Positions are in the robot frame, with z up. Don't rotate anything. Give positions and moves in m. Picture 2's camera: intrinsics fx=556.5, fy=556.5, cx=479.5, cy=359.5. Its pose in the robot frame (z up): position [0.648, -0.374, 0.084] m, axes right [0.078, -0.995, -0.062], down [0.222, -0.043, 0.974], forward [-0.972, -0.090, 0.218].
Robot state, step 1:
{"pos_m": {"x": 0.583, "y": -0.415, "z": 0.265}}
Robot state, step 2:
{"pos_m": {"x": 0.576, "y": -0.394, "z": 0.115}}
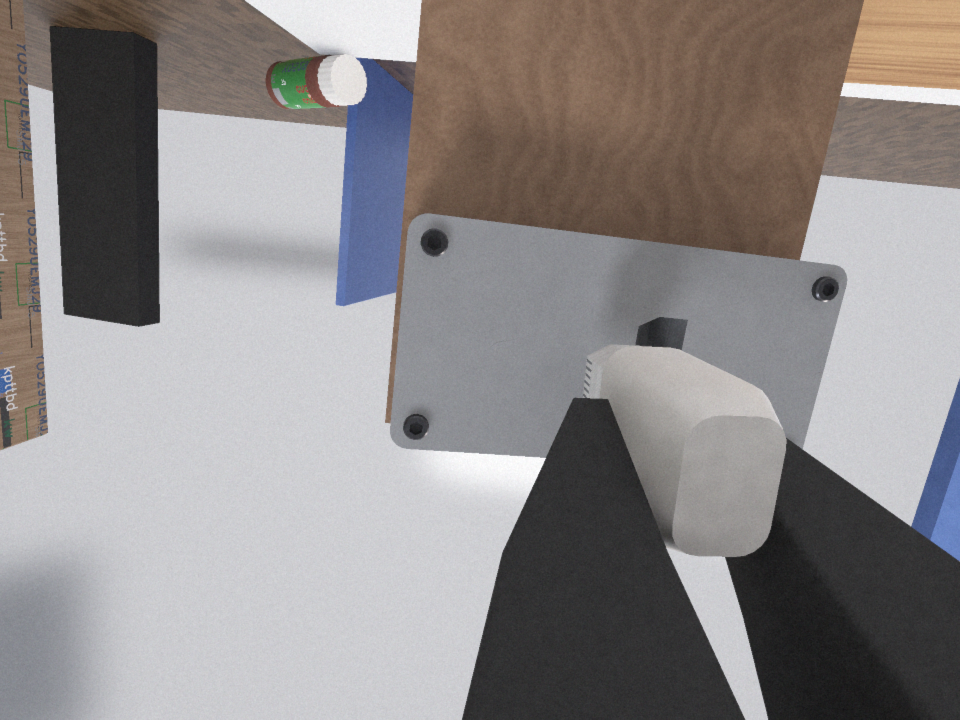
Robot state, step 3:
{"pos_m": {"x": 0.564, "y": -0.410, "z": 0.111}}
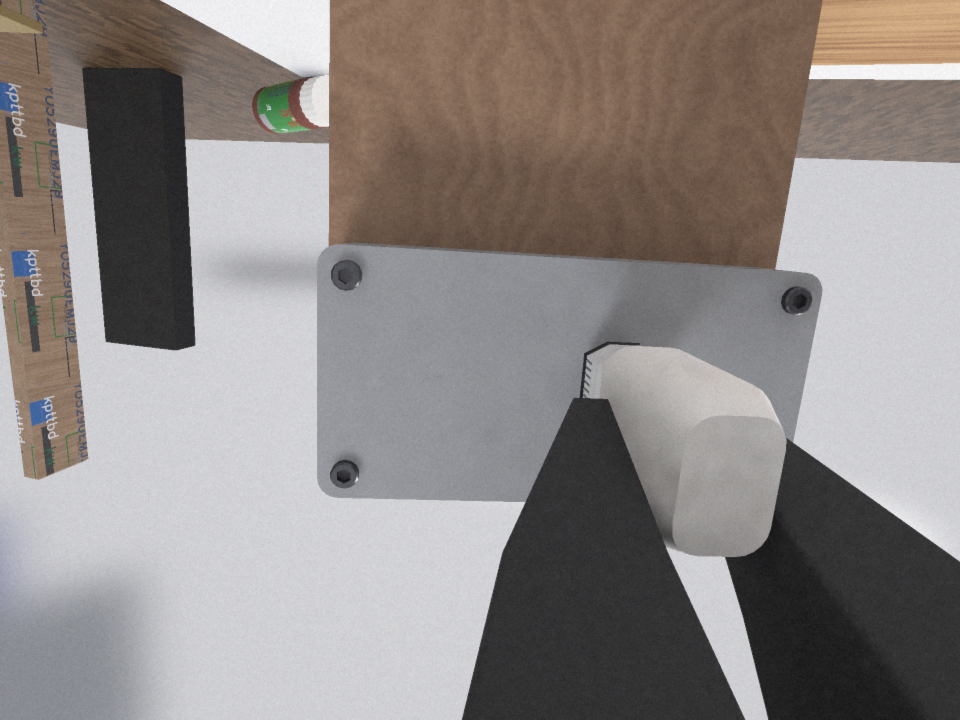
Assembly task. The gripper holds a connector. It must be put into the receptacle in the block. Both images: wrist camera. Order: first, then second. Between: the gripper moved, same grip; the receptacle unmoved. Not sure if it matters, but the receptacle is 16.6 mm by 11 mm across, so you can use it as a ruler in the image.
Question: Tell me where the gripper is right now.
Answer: {"x": 0.564, "y": -0.410, "z": 0.111}
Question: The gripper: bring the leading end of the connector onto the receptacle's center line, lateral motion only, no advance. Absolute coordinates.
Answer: {"x": 0.564, "y": -0.410, "z": 0.111}
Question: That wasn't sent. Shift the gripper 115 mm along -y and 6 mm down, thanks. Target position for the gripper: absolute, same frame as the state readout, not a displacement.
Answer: {"x": 0.564, "y": -0.525, "z": 0.105}
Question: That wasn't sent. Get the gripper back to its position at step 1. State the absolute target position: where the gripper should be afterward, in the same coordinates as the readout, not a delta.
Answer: {"x": 0.583, "y": -0.415, "z": 0.265}
